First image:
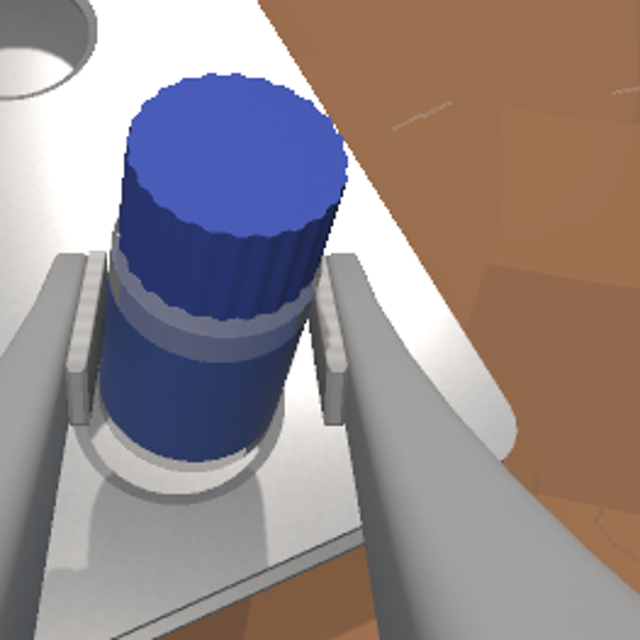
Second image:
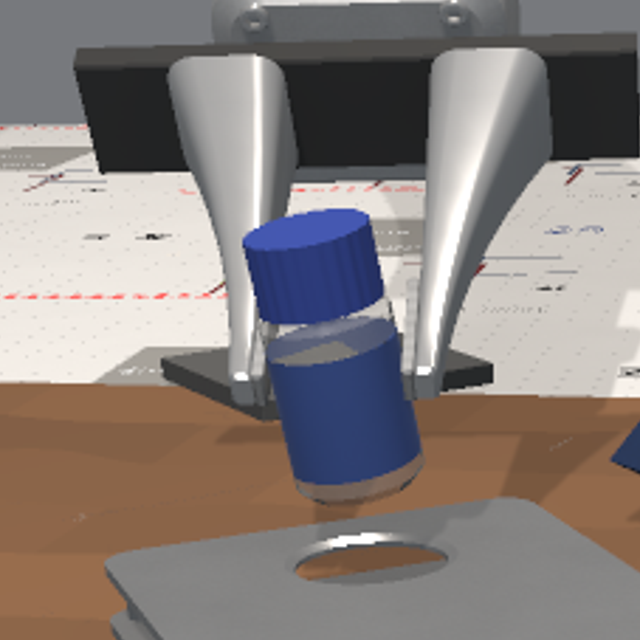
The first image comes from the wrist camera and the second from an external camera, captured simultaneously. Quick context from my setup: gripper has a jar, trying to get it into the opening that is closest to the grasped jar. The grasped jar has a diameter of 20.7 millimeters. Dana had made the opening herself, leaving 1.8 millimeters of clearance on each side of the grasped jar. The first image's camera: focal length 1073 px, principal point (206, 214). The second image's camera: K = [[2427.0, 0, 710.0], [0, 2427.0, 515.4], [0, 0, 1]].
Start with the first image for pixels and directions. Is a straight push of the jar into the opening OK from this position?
No. Swing the jar's tail end 7.5° to the left and 7.1° toward the viewer, pivoting on its bottom. Shift the jar 4.7 mm away from the viewer. Then slide it straight in.
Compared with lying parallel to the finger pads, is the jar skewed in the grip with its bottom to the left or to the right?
Left
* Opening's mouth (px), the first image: (178, 399)
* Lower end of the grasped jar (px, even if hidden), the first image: (185, 399)
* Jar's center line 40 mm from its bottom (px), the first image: (234, 171)
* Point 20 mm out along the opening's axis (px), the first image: (174, 329)
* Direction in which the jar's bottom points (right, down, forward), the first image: [-0.12, 0.64, 0.76]
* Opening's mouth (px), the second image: (371, 558)
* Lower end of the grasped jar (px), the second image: (362, 484)
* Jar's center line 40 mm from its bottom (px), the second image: (309, 246)
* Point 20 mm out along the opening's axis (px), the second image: (363, 436)
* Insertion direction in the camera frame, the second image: [0.03, 0.96, 0.28]
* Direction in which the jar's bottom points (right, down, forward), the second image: [0.15, 0.91, 0.40]
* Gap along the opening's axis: 10.9 mm
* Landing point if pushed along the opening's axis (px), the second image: (367, 550)
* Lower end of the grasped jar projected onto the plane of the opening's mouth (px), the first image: (187, 433)
